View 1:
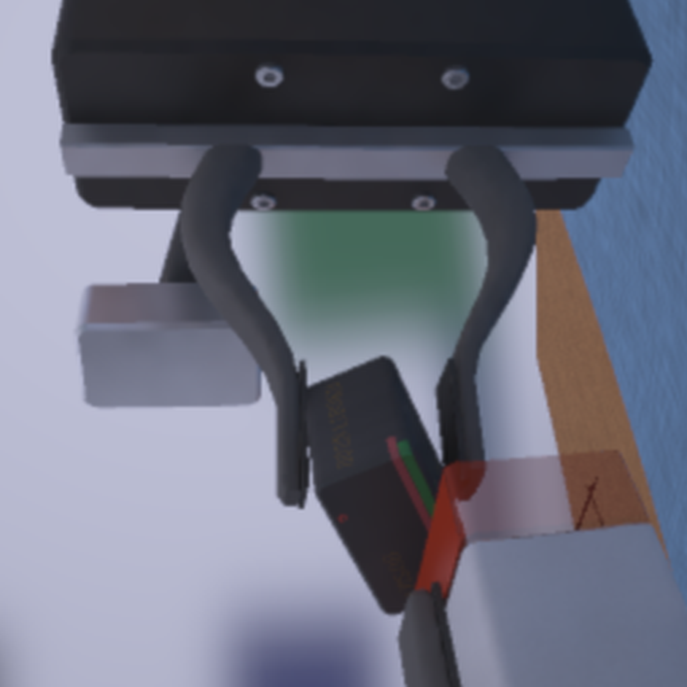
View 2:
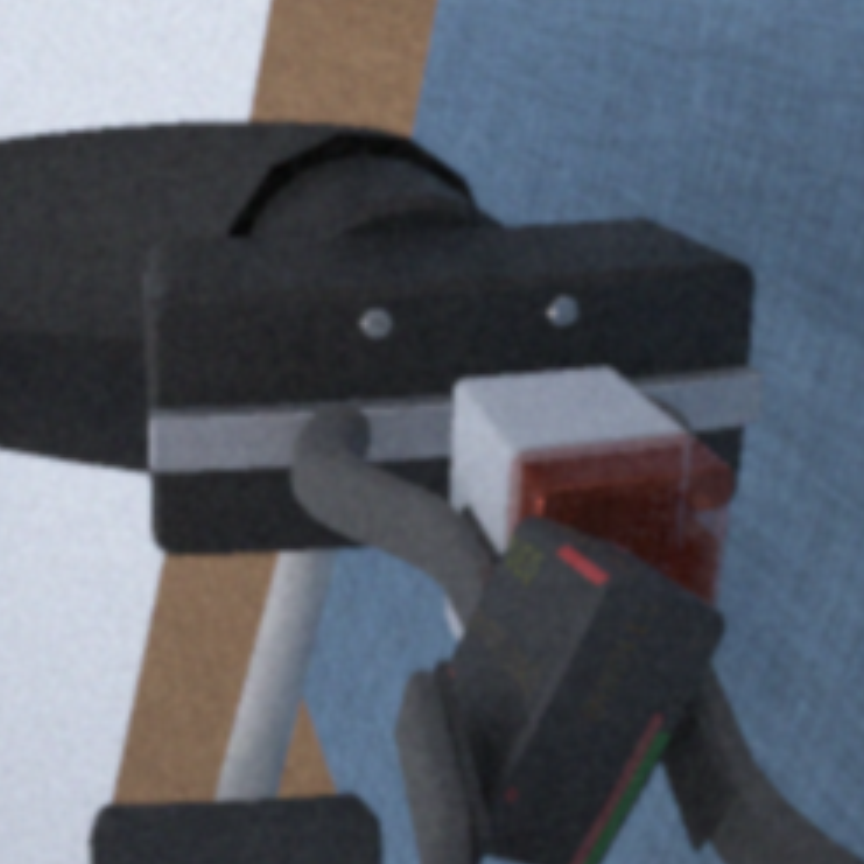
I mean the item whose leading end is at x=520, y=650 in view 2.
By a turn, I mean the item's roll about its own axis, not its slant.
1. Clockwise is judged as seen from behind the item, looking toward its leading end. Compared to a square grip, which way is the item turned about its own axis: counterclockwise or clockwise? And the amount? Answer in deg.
26° clockwise
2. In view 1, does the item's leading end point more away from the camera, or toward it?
Toward
